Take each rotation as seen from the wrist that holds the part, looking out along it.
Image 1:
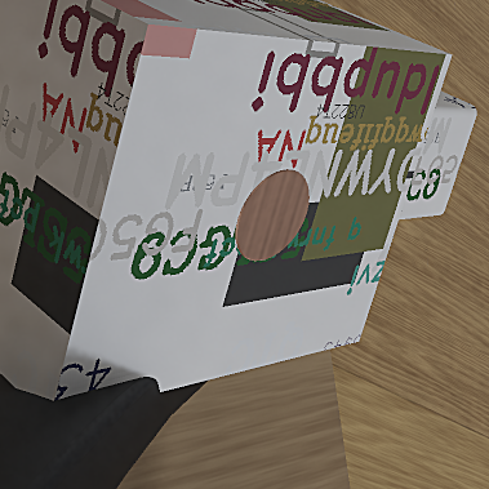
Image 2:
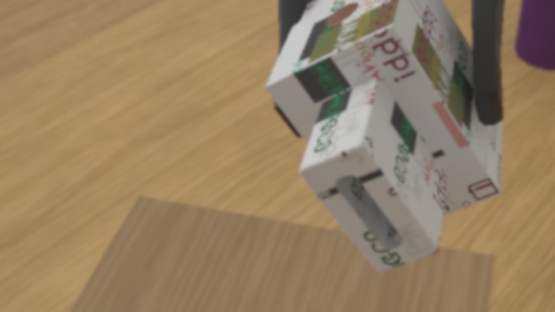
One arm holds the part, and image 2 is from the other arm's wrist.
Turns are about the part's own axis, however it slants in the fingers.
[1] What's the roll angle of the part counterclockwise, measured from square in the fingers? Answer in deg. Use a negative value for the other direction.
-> -21
